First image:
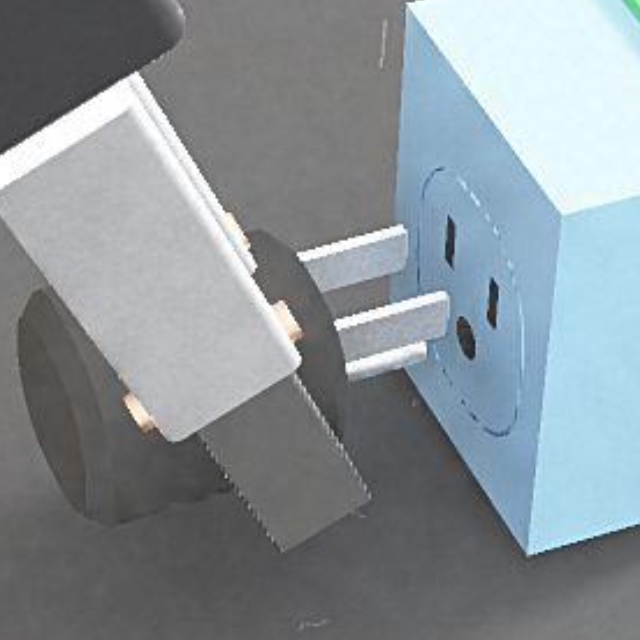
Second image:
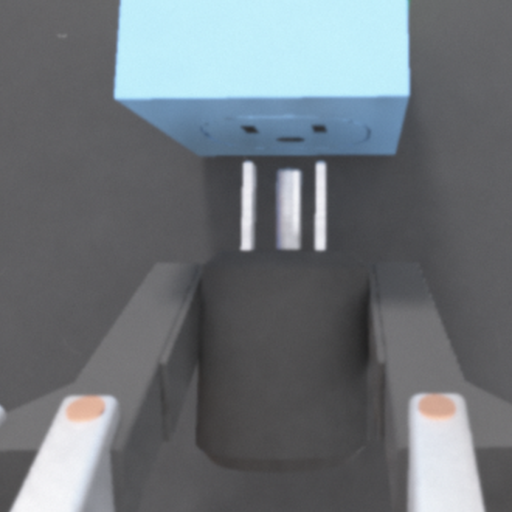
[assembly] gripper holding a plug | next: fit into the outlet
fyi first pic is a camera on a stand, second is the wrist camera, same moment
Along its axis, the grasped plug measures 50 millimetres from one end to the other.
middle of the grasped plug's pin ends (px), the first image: [424, 308]
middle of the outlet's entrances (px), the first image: [468, 303]
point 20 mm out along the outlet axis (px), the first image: [323, 342]
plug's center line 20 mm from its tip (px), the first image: [277, 350]
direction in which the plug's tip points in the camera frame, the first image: [0.93, -0.29, 0.23]
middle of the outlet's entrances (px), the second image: [287, 134]
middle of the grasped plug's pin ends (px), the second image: [287, 166]
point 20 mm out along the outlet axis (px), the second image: [286, 241]
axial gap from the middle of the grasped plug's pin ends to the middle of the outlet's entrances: 0.63 cm
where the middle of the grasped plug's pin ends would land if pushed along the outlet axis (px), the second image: [287, 133]
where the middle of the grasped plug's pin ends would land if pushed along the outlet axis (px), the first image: [470, 296]
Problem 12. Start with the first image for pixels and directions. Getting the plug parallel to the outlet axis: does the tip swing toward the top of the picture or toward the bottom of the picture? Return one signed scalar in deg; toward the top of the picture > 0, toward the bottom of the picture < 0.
-1
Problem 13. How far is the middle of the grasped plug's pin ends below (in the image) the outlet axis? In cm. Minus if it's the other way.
-0.08
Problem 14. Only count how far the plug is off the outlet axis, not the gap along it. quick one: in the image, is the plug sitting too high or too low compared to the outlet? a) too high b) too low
a
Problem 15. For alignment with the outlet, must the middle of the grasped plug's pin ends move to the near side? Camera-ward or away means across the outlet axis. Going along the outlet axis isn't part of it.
no
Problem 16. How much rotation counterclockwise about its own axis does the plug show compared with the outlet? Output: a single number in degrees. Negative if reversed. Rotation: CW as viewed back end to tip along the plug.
-3
